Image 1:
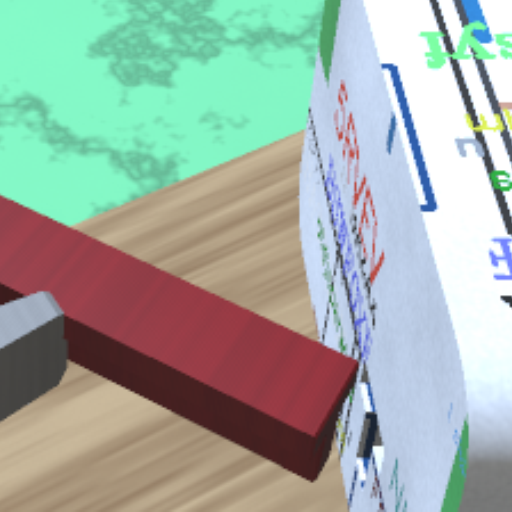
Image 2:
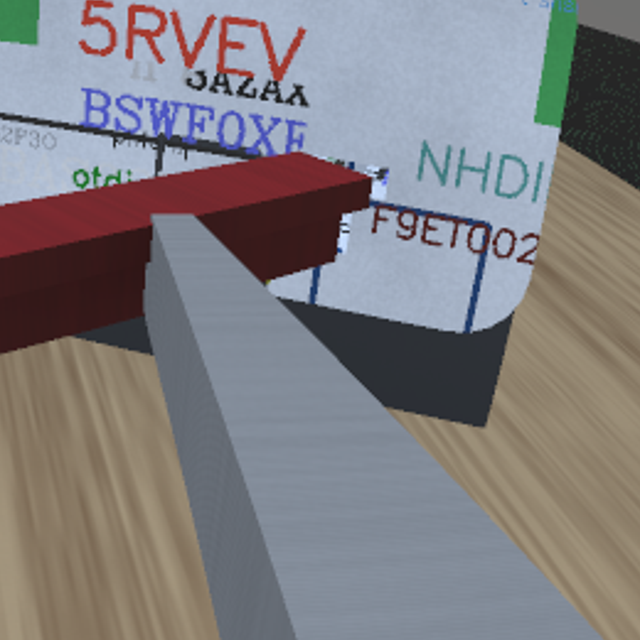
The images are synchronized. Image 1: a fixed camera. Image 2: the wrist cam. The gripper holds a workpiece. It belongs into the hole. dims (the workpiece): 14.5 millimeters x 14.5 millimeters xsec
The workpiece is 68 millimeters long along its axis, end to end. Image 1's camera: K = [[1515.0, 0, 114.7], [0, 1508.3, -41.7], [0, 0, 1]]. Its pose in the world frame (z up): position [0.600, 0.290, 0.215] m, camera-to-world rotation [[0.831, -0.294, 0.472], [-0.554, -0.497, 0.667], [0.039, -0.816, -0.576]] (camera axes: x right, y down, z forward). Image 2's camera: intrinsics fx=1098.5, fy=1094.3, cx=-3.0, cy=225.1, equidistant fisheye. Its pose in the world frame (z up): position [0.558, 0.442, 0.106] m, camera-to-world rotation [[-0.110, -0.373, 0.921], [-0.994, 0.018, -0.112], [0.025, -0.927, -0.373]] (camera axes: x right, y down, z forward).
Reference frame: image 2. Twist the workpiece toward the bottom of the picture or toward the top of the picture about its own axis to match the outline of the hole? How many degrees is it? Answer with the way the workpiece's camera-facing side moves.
down, 1°
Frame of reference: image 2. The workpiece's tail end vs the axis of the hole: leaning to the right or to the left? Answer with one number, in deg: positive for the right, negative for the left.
-30
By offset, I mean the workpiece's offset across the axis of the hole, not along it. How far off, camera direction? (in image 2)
0.9 mm too close to the camera.
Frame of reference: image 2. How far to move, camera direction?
0.9 mm away from the camera.
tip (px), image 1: x=330, y=435
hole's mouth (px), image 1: x=366, y=440
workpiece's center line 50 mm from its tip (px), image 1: x=9, y=278
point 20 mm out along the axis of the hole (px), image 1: x=214, y=440
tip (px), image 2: x=331, y=210
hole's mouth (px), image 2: x=335, y=206
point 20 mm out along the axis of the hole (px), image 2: x=312, y=251
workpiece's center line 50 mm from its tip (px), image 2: x=58, y=274
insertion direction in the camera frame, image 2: [0.43, -0.33, 0.84]
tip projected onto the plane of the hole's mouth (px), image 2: x=336, y=200
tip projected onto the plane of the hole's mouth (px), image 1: x=367, y=435
